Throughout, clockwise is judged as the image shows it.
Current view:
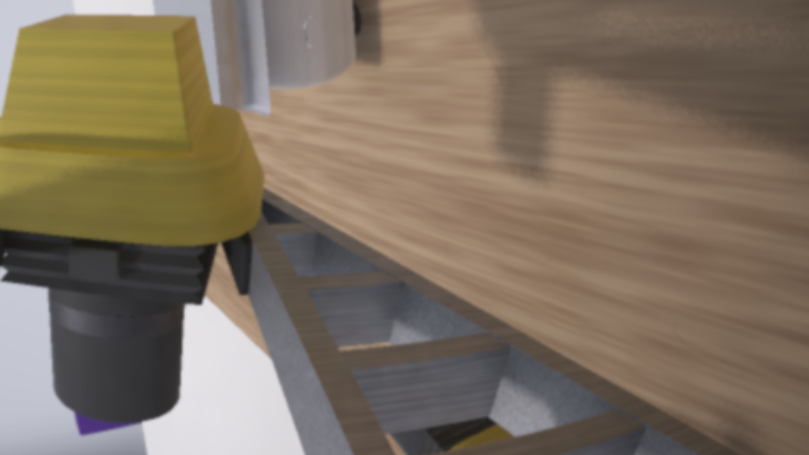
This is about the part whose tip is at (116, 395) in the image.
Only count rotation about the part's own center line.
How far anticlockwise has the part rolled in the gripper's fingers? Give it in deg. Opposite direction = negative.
-15
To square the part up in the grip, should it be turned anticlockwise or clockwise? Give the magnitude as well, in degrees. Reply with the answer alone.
15 degrees anticlockwise
